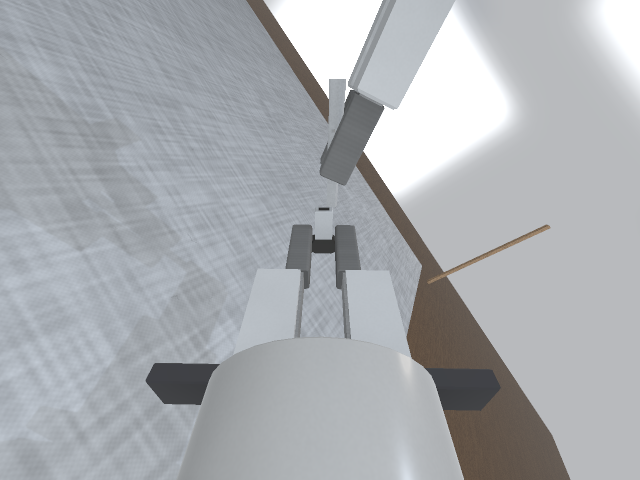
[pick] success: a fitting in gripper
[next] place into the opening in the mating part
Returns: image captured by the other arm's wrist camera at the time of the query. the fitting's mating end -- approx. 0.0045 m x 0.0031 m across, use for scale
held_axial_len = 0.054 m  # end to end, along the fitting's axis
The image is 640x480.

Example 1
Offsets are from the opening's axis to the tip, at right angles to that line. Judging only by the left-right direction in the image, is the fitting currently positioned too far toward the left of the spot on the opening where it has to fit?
No
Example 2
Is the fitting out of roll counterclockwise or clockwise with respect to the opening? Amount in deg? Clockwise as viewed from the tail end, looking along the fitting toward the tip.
Can't tell exactly from this view: probably between 34° clockwise and 18° counterclockwise. A closer look or another angle would help.
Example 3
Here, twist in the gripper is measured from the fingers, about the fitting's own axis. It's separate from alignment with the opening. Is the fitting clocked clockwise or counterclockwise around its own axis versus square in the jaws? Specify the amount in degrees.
Unclear from this view: somewhere between 61° clockwise and 9° clockwise. A closer look or another angle would help.
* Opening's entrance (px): (323, 209)
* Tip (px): (331, 205)
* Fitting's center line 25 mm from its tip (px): (334, 154)
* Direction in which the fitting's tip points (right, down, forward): [-0.03, 0.88, 0.48]
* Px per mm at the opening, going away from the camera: 0.7
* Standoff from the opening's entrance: 2.3 mm
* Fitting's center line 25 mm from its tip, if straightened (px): (333, 153)
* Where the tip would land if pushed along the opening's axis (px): (331, 210)
